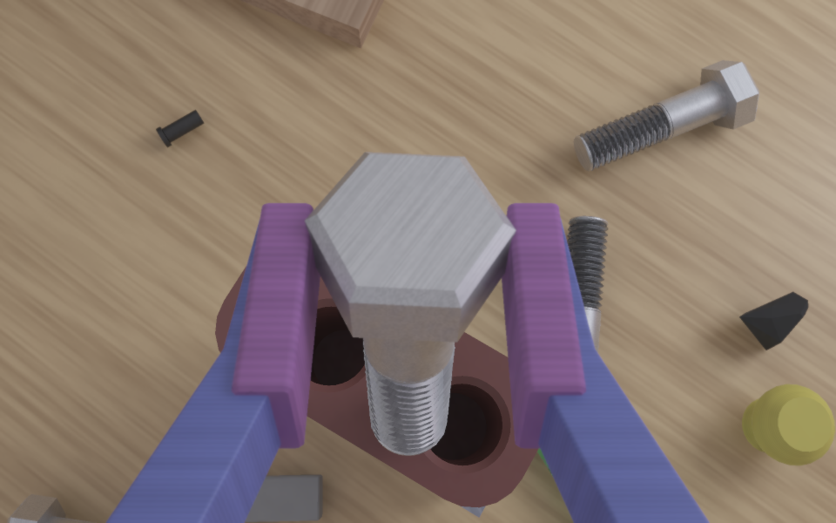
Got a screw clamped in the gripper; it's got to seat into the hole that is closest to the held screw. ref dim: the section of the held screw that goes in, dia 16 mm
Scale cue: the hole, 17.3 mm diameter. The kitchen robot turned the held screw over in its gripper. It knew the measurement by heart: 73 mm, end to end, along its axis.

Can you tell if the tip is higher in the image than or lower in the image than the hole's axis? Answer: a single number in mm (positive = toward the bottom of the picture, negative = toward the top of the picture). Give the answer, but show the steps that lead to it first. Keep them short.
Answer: Tip at (408, 420), hole at (462, 424)
Gap along the axis ≈ 4.7 mm
Pushed straight in, it lands at (408, 421)
Its miss has a component of 3.1 px toward the top of the picture
Scale that way ≈ 4.78 px/mm
Offset = 3.1 / 4.78 = 0.6 mm
Final answer: -0.6
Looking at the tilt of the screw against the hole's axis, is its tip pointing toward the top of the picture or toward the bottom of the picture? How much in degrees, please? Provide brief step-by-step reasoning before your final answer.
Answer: Tip at (408, 420)
50 mm back along its center line: (409, 301)
If it were straight, that would be at (406, 415)
The difference has a component of 115.4 px toward the top of the picture
At about 6.55 px/mm, that's 115.4 / 6.55 = 17.6 mm
Its rear end leans asin(17.6 / 50) = 21° that way, so its tip points toward the bottom of the picture
Final answer: 21° down
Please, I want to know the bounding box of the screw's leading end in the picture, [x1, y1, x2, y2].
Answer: [373, 388, 443, 454]
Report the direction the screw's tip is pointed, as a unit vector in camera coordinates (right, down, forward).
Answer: [-0.01, 0.53, 0.84]
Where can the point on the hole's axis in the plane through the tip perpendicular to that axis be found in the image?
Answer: (464, 423)
